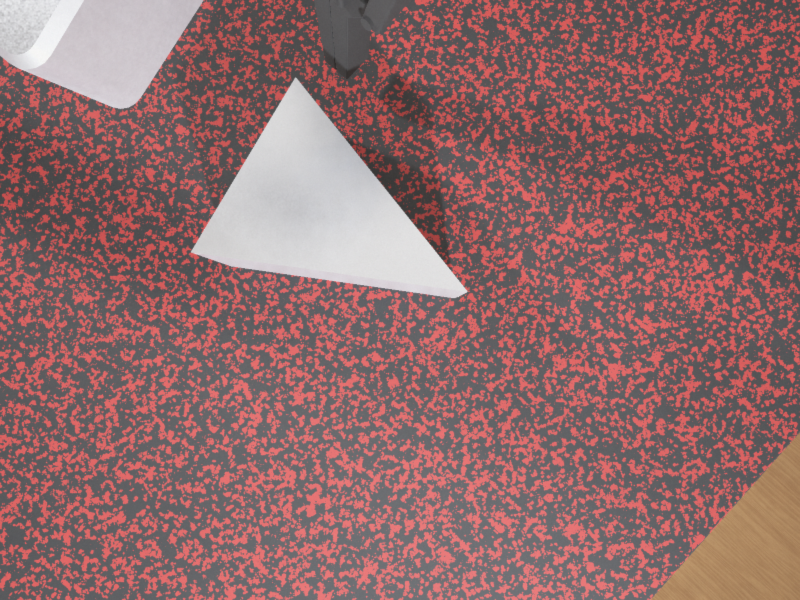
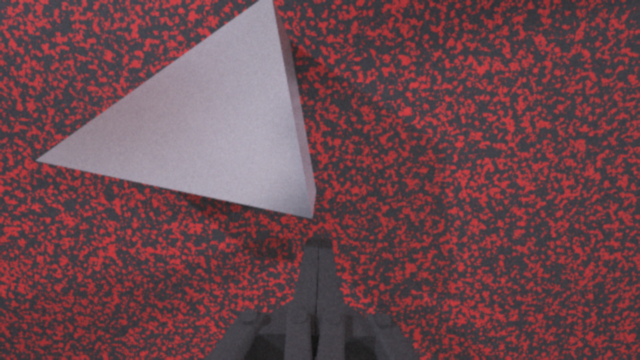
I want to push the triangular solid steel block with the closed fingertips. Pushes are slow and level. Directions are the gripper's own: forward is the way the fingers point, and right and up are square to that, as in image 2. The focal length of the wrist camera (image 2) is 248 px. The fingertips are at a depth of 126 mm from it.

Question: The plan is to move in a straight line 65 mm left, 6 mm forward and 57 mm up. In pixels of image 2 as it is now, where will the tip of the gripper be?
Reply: [181, 134]

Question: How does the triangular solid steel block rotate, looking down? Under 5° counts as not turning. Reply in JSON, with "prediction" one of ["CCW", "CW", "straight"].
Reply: {"prediction": "CW"}
